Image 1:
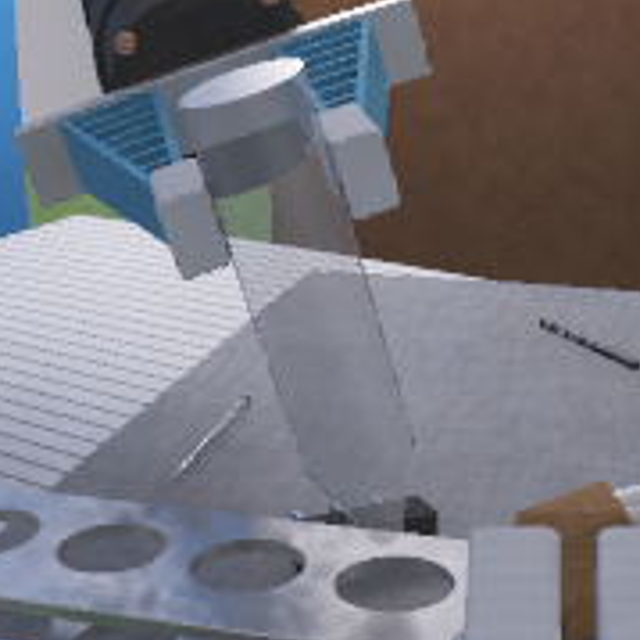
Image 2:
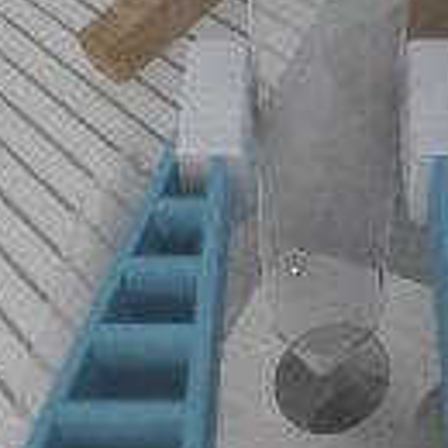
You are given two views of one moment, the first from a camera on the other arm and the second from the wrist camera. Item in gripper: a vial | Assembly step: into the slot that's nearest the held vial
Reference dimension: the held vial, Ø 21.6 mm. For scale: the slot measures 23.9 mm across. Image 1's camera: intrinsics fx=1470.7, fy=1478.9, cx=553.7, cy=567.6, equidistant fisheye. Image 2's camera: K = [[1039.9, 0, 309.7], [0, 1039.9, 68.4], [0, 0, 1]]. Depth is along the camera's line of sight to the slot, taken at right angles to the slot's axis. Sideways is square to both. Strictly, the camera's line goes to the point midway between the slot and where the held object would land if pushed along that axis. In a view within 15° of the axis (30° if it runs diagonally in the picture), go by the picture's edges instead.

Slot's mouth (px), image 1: (394, 583)
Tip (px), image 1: (387, 537)
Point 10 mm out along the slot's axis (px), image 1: (393, 536)
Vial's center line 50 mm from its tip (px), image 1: (311, 306)
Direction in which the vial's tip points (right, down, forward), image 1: [0.21, 0.80, 0.56]
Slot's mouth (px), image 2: (331, 376)
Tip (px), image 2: (323, 362)
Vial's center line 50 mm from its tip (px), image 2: (325, 188)
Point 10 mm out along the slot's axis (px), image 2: (317, 352)
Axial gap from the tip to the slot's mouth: 0.9 cm
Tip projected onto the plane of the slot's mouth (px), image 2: (335, 384)
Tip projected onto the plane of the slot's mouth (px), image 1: (388, 579)

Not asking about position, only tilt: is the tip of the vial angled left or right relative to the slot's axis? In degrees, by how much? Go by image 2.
Left, 15.8°

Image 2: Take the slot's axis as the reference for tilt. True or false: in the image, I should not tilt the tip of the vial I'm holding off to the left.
True

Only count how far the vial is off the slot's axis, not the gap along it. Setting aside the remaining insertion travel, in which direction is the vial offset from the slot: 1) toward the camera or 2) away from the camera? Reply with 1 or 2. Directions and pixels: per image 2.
1

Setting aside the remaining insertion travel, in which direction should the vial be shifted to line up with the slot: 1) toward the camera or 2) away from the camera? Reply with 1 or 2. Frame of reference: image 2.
2
